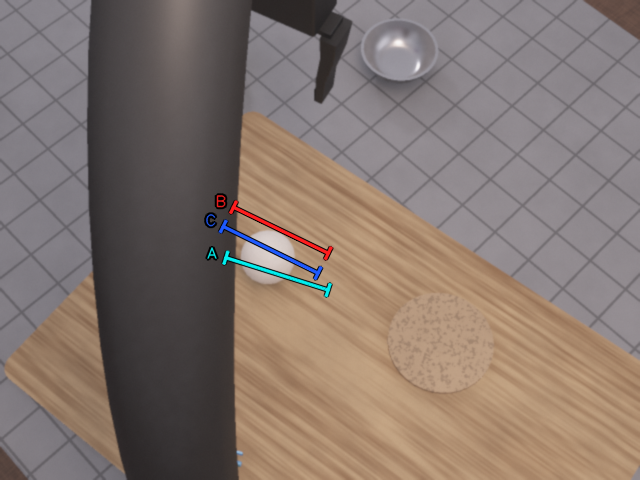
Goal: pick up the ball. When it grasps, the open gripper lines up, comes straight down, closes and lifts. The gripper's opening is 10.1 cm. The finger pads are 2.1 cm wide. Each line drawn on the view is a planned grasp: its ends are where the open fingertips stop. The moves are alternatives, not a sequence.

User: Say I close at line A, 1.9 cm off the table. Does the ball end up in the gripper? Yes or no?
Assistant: Yes

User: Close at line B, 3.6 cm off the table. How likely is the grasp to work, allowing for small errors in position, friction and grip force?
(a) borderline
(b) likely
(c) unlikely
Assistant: c
